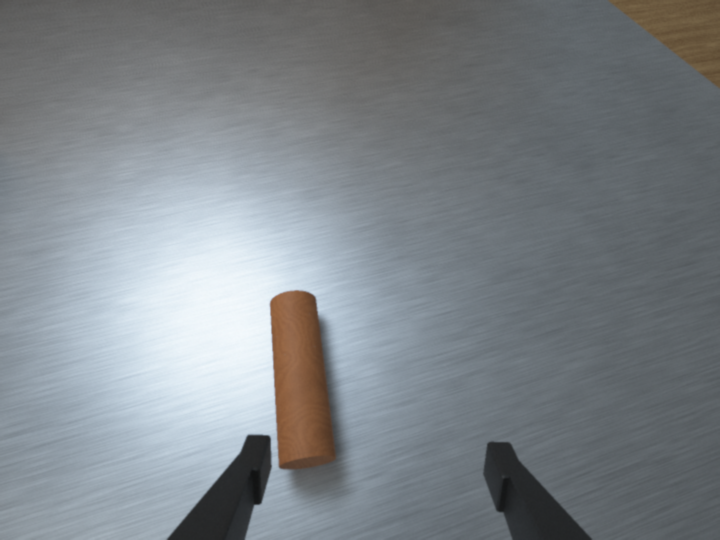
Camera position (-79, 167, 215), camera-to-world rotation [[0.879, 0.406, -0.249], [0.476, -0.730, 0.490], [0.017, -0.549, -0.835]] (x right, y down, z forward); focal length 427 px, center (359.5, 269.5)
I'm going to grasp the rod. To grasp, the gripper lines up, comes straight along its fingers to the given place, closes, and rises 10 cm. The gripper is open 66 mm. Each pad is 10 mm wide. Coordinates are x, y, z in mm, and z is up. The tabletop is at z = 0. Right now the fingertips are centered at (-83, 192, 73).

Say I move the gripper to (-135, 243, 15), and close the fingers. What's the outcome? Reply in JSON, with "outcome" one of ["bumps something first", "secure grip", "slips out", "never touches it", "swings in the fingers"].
{"outcome": "secure grip"}

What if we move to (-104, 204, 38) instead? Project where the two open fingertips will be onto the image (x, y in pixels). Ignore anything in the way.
(258, 416) and (422, 421)

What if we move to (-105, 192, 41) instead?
(238, 439) and (409, 444)

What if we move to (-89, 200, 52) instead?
(279, 434) and (460, 439)

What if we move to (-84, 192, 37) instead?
(285, 469) and (459, 474)
